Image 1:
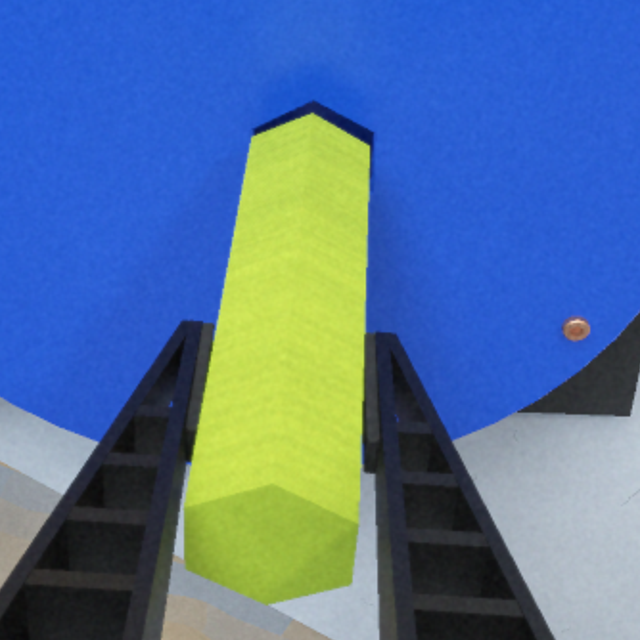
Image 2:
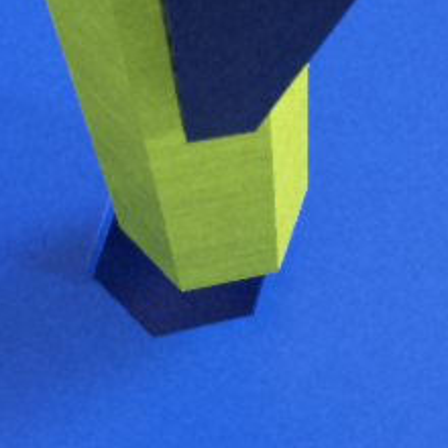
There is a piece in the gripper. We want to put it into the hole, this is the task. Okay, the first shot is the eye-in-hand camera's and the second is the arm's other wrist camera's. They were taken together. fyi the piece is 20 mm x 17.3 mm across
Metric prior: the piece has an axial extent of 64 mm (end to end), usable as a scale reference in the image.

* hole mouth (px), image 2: (181, 247)
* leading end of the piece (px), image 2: (213, 207)
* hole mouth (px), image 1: (312, 162)
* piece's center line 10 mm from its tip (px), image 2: (206, 161)
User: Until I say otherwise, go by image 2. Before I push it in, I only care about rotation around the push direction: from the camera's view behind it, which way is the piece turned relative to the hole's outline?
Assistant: Clockwise
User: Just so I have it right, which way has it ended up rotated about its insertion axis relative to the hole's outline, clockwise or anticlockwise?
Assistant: Clockwise
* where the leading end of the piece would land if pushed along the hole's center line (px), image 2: (213, 237)
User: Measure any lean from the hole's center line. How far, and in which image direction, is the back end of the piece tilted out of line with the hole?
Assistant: 3° to the left
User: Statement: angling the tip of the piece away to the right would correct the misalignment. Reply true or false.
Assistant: false
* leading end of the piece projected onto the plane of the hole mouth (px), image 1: (310, 141)
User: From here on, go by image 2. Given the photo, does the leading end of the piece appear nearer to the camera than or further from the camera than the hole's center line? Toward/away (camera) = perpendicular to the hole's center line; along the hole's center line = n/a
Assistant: further
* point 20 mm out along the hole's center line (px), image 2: (174, 163)
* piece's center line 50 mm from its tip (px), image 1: (281, 434)
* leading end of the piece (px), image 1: (308, 169)
